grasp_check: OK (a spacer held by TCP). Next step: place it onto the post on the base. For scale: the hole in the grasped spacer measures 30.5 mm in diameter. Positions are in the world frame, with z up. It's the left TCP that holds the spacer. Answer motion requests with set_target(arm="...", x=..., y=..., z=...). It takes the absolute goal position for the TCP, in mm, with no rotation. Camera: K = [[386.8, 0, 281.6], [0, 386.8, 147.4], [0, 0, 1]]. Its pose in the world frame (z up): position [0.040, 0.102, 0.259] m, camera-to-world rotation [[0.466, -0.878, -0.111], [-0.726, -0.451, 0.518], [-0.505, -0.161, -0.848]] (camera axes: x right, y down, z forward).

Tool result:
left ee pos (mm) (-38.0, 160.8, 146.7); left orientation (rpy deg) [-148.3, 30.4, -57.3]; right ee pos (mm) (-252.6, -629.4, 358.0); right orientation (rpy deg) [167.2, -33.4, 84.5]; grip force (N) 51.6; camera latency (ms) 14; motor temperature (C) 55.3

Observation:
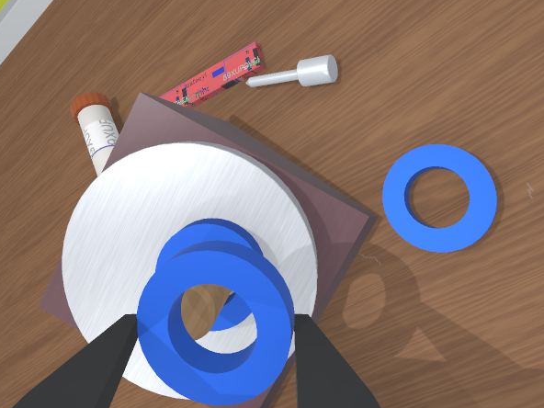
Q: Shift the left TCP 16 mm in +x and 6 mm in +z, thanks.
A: set_target(arm="left", x=-22.0, y=160.8, z=152.7)
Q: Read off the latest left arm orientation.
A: [-148.3, 30.4, -57.3]
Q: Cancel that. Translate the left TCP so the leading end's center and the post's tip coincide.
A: set_target(arm="left", x=-52.6, y=177.4, z=143.6)
